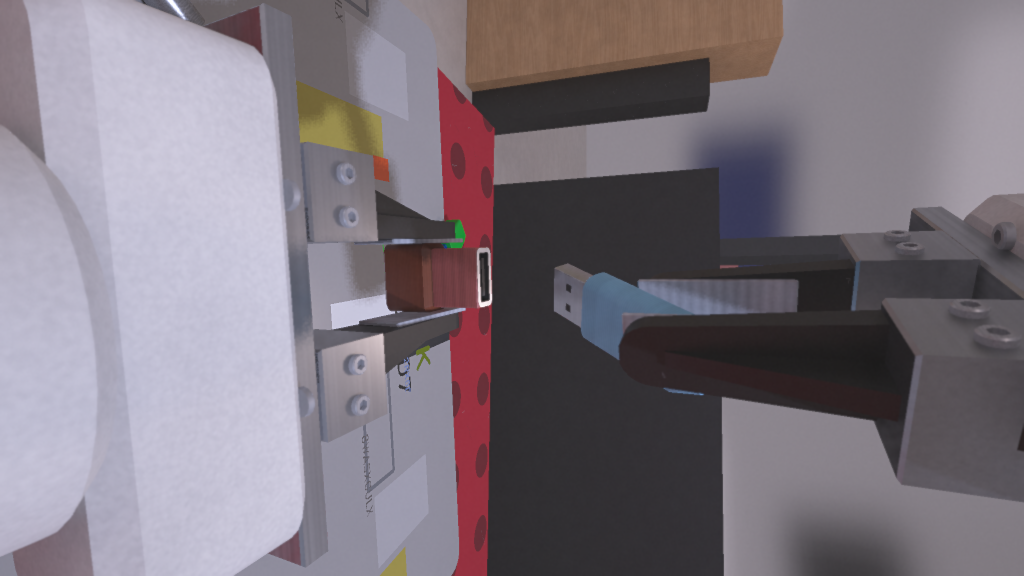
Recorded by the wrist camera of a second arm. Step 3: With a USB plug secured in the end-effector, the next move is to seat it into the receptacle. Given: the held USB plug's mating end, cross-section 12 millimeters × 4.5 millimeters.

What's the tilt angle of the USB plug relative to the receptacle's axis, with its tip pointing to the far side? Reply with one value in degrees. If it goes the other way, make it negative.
28.7
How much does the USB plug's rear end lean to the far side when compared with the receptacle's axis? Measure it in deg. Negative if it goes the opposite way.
-28.7
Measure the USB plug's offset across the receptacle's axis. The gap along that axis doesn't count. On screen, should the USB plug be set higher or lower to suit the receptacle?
higher
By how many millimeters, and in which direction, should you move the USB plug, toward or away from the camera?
7 mm toward the camera
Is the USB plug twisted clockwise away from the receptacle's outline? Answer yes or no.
No
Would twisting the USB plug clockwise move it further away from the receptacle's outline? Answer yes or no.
No
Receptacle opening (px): (484, 277)
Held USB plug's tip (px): (560, 287)
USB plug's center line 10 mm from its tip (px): (587, 302)
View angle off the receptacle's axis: 62.1°
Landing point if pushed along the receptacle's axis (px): (496, 286)
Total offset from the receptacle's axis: 7 mm
